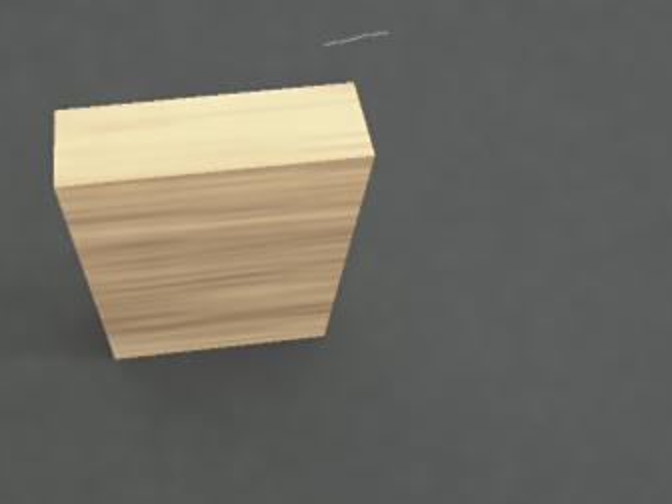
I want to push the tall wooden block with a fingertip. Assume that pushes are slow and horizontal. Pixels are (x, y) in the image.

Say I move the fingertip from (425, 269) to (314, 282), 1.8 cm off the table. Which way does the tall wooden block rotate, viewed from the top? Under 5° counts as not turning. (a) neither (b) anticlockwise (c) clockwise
a
